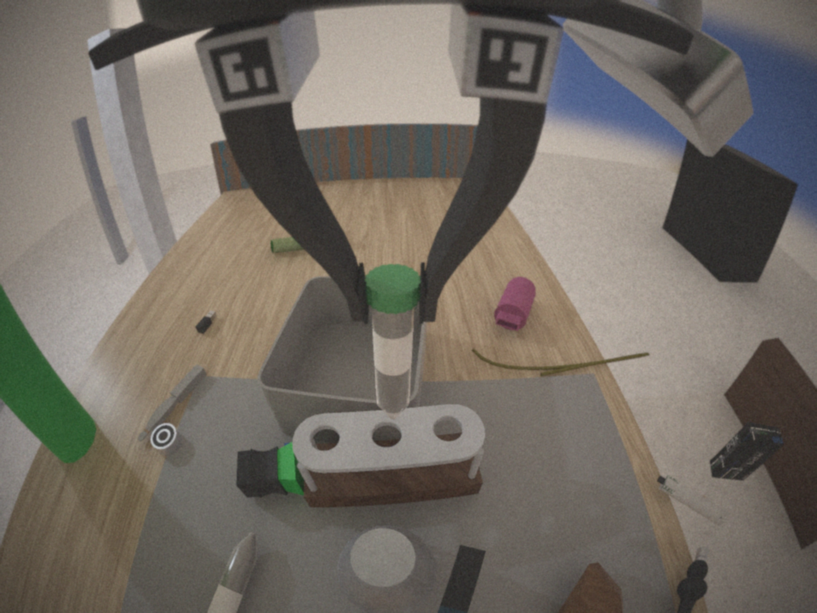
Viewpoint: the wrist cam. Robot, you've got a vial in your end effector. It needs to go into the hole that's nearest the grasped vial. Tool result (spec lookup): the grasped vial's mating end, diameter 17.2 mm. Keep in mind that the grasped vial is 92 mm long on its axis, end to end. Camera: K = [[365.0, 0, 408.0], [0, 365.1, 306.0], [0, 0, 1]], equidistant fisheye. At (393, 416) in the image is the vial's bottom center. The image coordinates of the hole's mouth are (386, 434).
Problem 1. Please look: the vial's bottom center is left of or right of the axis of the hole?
Right
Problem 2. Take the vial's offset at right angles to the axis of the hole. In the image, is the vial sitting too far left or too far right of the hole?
Right
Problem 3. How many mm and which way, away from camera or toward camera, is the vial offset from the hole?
4.4 mm toward the camera.
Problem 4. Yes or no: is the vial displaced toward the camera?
Yes
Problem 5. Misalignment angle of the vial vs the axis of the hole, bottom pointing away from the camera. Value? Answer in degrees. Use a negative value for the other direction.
0
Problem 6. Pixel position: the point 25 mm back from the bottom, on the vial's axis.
(392, 389)
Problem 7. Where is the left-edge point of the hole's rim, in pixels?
(371, 434)
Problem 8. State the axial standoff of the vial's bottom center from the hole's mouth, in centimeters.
2.58
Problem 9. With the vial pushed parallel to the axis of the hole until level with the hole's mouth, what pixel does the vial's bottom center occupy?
(394, 439)
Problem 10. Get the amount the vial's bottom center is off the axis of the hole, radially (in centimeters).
0.63
